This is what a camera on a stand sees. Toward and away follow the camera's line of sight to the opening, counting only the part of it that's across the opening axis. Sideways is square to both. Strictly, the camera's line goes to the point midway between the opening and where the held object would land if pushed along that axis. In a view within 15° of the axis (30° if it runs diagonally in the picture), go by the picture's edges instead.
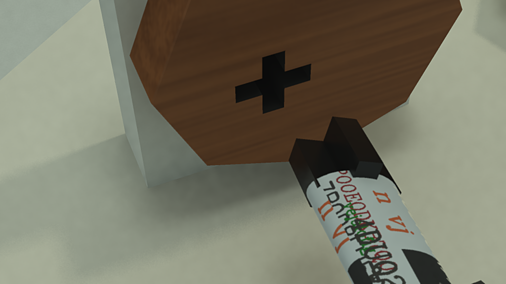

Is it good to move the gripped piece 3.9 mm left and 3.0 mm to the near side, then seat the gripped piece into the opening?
No. Tilt the gripped piece's tail end 16° to the far side, pivoting on its tip. Roll it 21° counterclockwise, as seen from its tail end. Then make that move, and guide it straight in.
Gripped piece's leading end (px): (330,151)
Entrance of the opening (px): (273,83)
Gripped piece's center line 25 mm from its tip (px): (360,207)
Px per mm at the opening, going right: 3.4
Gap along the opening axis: 28.7 mm
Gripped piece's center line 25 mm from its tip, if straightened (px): (372,220)
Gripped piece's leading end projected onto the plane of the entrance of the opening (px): (288,82)
